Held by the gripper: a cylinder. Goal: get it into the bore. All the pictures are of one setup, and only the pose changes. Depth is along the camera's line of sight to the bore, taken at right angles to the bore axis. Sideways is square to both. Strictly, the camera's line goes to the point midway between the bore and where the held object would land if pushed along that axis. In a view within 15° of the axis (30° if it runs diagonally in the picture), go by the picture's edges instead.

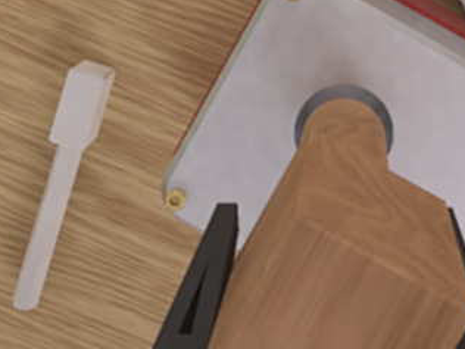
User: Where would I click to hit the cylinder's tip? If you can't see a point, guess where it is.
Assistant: (343, 140)
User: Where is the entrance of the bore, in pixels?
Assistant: (343, 133)
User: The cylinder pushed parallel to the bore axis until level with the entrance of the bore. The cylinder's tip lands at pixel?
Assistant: (343, 133)

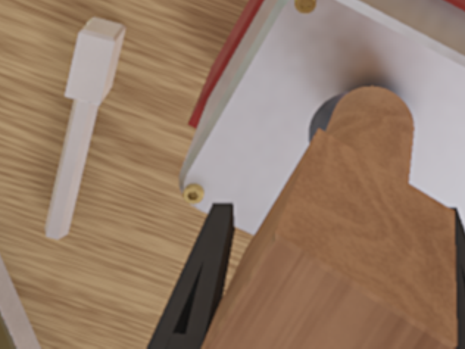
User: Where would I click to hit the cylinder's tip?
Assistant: (372, 126)
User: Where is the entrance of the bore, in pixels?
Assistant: (357, 135)
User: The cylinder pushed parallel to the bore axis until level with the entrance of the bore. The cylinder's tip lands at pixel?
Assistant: (372, 118)

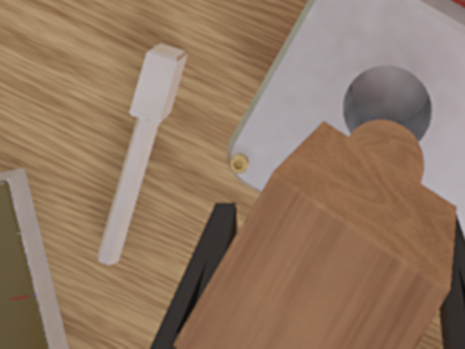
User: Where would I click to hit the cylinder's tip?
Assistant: (382, 162)
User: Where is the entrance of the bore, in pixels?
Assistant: (387, 109)
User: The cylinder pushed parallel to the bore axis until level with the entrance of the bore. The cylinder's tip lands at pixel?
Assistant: (387, 125)

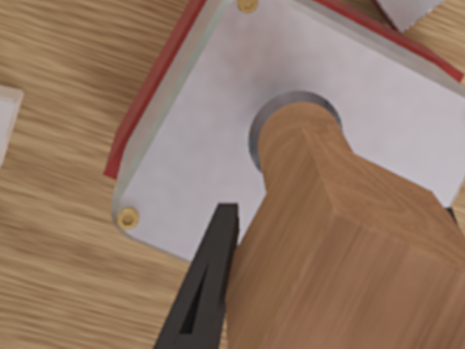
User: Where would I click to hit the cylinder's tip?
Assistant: (300, 144)
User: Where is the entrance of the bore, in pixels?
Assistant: (296, 138)
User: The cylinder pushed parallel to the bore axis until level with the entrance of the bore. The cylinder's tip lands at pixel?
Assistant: (293, 126)
